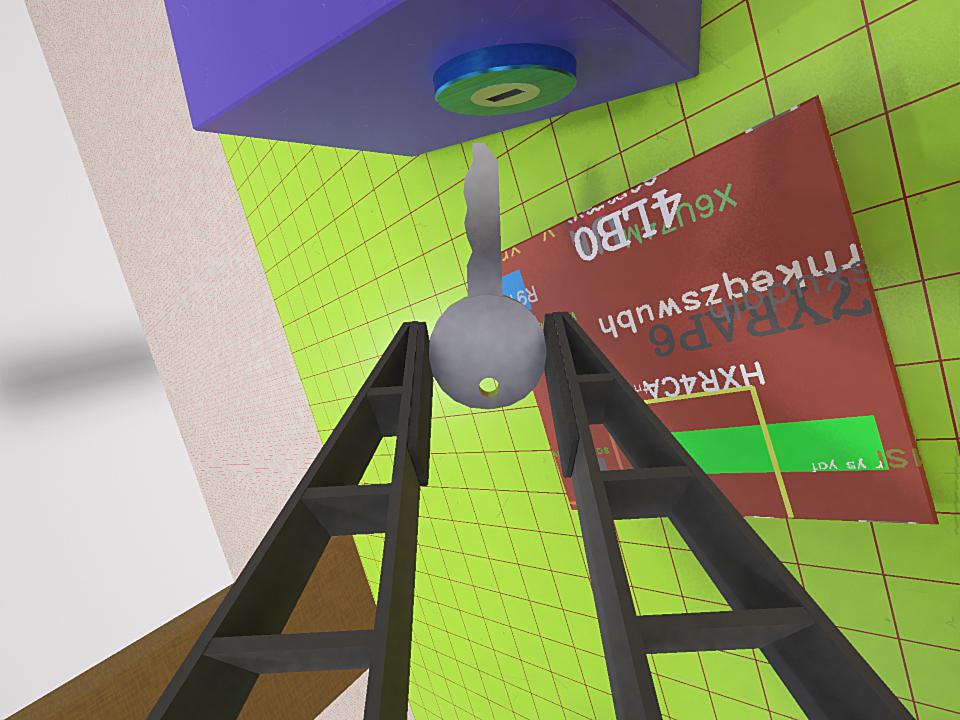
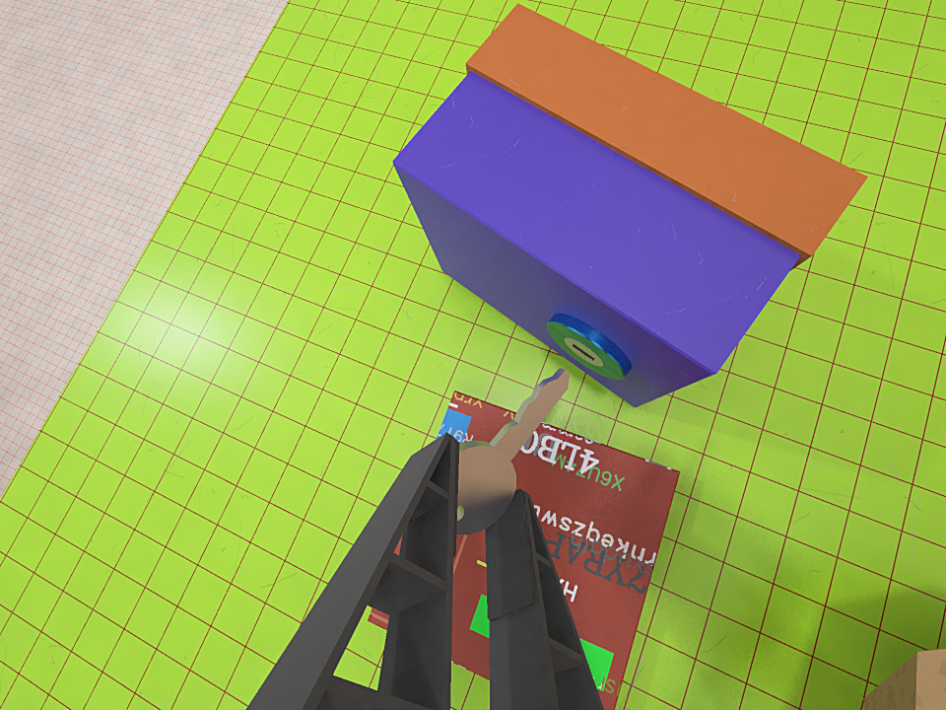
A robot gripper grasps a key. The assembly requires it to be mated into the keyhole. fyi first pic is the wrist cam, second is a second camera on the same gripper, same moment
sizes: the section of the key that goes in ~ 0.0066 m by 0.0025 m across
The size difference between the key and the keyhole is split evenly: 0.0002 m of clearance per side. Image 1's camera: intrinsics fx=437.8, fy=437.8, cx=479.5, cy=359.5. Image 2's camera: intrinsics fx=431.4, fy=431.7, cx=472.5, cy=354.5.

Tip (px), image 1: [478, 144]
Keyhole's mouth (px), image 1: [505, 95]
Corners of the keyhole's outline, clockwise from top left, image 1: [485, 99], [516, 88], [525, 91], [494, 102]
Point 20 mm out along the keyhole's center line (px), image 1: [511, 210]
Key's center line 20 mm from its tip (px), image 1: [483, 261]
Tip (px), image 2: [564, 370]
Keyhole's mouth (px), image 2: [583, 352]
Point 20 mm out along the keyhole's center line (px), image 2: [539, 409]
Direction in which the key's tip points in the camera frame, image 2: [0.64, -0.76, 0.12]
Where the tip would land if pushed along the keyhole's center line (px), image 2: [585, 343]
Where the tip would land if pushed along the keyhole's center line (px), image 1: [474, 87]

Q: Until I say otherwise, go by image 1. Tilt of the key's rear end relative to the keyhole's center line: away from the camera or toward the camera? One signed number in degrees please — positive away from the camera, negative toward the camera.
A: -1

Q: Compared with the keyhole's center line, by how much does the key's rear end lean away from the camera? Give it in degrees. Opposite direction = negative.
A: -1

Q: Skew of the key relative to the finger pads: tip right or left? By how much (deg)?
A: 1° right

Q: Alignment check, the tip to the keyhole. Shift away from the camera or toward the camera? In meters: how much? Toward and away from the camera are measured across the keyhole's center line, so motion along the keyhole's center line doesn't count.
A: 0.006 m away

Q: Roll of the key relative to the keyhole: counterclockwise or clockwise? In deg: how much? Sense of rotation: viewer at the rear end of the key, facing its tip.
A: 39° clockwise

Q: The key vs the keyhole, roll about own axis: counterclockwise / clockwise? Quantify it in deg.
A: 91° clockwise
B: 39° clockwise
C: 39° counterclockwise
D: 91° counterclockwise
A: B

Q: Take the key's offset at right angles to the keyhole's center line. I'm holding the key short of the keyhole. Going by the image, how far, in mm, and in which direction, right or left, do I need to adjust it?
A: 5 mm, right

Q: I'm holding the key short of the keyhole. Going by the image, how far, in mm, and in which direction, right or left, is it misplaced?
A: 5 mm, left

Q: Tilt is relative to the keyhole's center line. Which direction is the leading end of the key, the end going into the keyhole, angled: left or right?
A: right

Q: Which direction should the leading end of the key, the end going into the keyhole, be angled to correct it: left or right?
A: left

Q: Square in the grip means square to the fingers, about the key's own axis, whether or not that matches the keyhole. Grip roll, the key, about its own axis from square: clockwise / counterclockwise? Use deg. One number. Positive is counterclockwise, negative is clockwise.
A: 0
